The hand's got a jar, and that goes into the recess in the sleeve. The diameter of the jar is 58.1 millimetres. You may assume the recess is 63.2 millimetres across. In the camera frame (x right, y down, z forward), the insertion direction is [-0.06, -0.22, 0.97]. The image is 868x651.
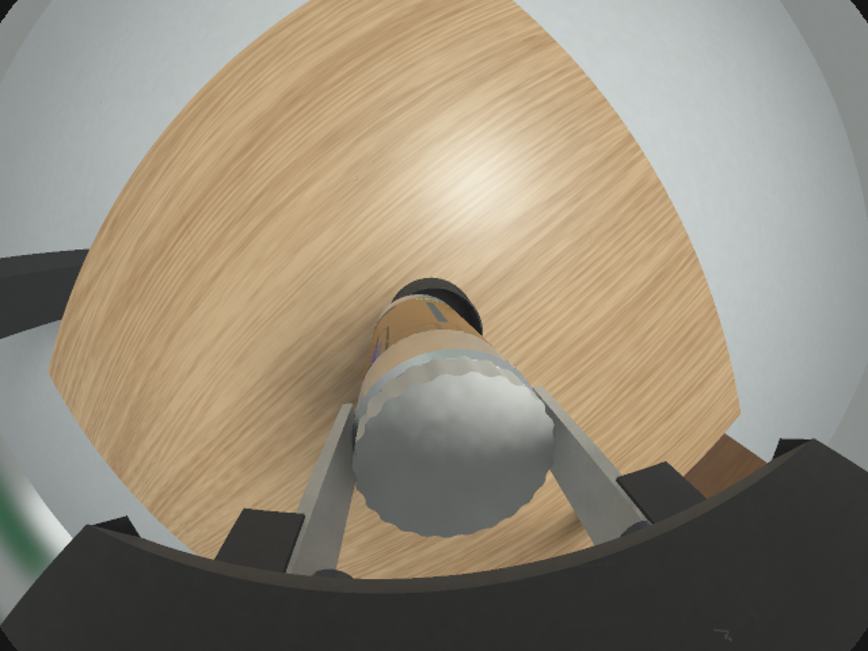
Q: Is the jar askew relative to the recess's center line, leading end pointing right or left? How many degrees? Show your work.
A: Leading end at [418, 338]
50 mm back along its center line: [425, 364]
If it were straight, that would be at [419, 364]
The difference has a component of 6.8 px right
At about 2.01 px/mm, that's 6.8 / 2.01 = 3.4 mm
Its back end leans asin(3.4 / 50) = 4° that way, so its leading end points left
So: Left, 4°
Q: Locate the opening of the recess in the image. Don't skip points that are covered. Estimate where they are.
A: [434, 336]
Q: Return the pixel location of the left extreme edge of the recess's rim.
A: [386, 336]
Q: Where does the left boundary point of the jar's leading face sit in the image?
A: [376, 340]
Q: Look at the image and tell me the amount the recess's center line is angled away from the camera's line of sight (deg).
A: 15°
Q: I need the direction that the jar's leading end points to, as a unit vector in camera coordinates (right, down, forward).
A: [-0.12, -0.21, 0.97]
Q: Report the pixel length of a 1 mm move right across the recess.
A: 1.5
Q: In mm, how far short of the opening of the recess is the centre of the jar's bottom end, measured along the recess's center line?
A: Can't tell exactly from nearly end-on: probably 0 to 12 mm. A side view would help.
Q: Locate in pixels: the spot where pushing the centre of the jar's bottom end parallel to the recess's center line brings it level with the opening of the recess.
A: [418, 337]
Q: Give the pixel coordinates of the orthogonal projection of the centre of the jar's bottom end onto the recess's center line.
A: [434, 337]
